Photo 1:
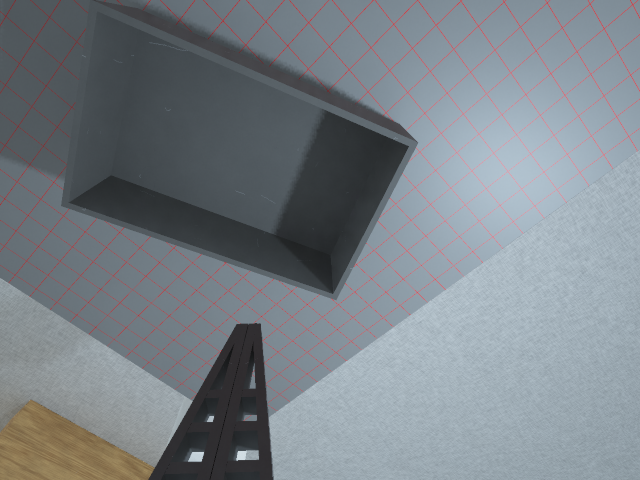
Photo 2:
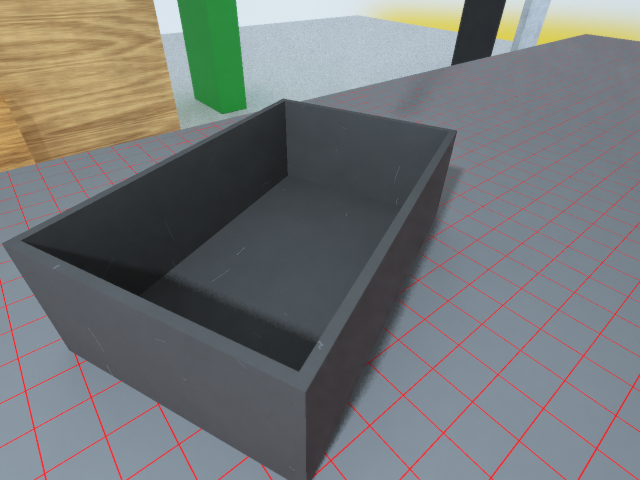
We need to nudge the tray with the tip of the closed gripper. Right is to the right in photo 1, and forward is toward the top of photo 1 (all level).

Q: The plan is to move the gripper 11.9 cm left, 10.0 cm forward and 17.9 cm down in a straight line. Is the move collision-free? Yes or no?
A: No
